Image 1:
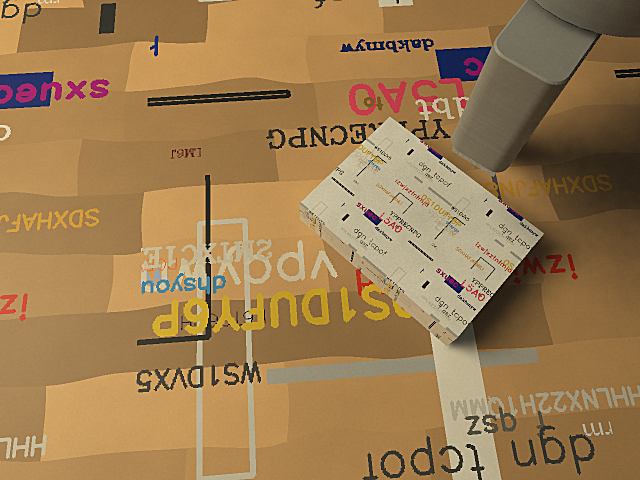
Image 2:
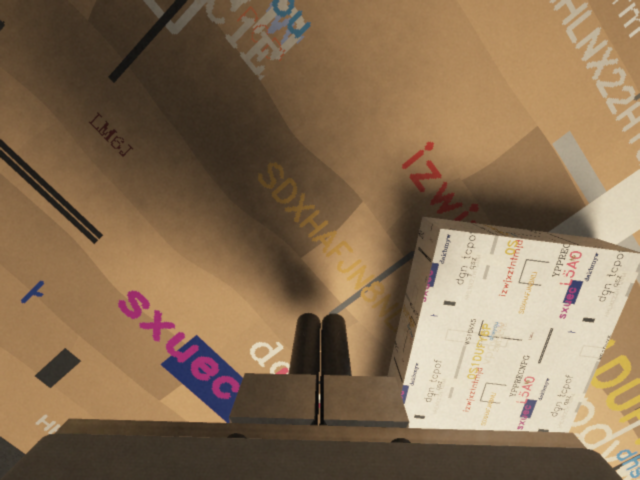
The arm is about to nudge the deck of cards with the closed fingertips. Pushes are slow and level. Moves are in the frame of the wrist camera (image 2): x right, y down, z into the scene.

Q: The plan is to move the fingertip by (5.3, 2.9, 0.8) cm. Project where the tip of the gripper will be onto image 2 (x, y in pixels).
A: (448, 399)

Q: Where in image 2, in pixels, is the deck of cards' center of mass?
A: (488, 350)

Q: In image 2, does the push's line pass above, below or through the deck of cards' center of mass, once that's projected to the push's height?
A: Below it

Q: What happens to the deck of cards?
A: It slides, and turns counterclockwise by about 25° (seen from above).
